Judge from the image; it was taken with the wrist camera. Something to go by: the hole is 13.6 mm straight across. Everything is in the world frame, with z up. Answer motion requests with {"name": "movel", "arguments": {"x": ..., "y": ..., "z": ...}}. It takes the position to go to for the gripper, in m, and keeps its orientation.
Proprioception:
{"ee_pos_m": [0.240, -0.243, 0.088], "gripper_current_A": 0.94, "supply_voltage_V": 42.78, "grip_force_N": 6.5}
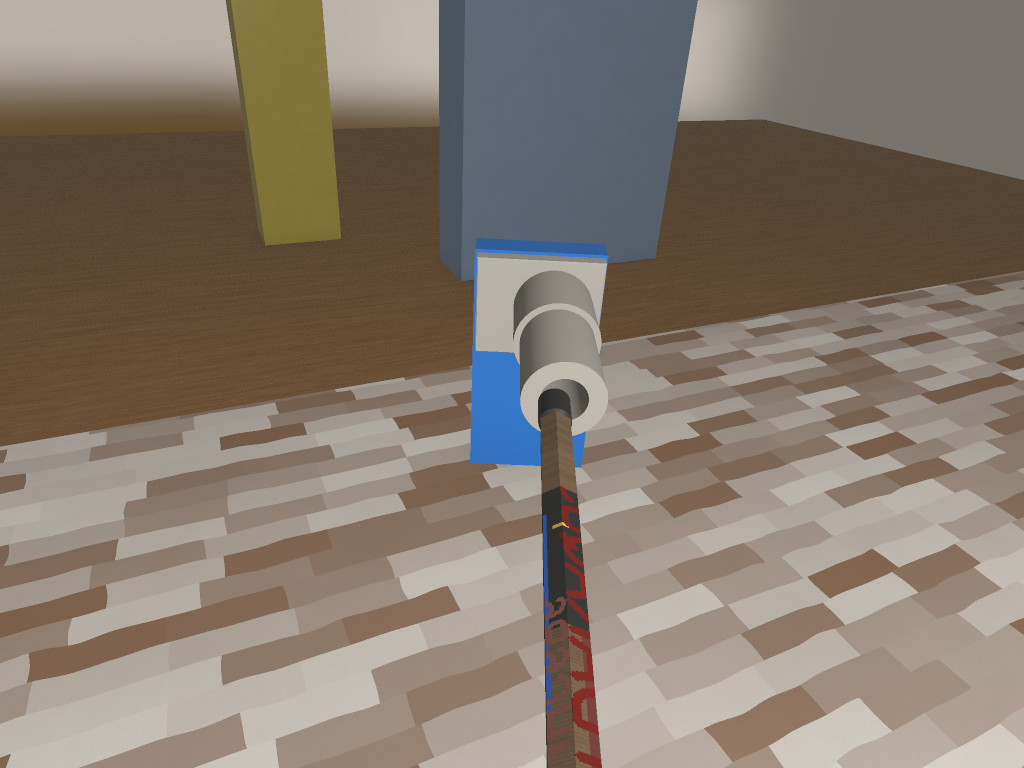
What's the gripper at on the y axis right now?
-0.243
